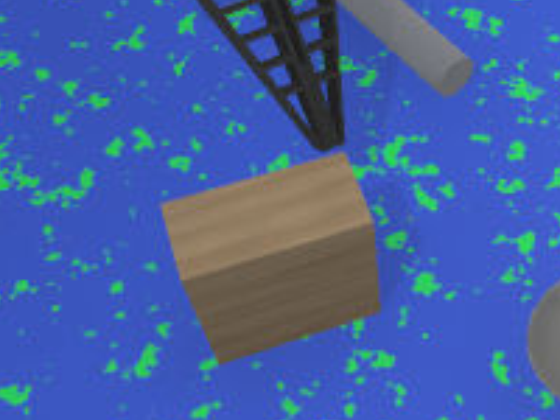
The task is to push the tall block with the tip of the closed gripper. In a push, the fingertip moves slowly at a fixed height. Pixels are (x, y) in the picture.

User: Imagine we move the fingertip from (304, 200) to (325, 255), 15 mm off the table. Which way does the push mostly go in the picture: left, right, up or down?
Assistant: down

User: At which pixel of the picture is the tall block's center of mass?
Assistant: (279, 262)

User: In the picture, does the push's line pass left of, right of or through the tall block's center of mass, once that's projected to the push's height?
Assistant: Right of it

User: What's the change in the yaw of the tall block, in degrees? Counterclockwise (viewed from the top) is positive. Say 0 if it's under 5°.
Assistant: -18
